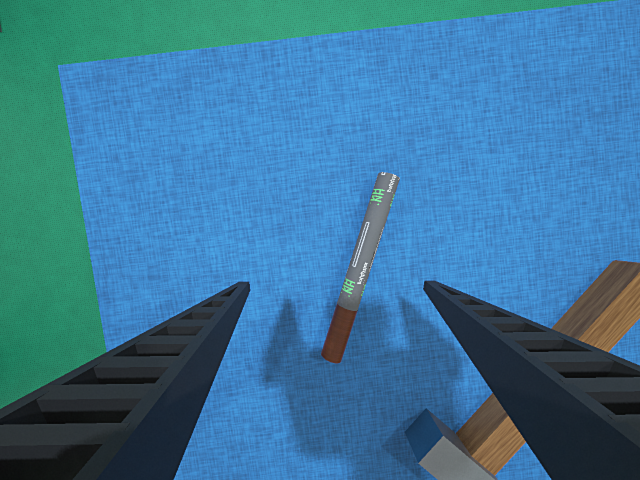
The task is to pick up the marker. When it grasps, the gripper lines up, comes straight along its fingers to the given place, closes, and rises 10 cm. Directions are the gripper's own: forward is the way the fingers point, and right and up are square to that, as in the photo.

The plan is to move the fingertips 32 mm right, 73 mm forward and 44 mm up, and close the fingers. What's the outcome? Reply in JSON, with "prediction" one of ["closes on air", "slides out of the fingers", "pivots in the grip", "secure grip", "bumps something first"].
{"prediction": "slides out of the fingers"}

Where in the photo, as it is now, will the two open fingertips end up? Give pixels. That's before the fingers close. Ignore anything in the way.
[318, 178] and [433, 178]

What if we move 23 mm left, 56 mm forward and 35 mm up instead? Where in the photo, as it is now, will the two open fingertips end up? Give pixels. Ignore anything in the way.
[232, 195] and [358, 195]
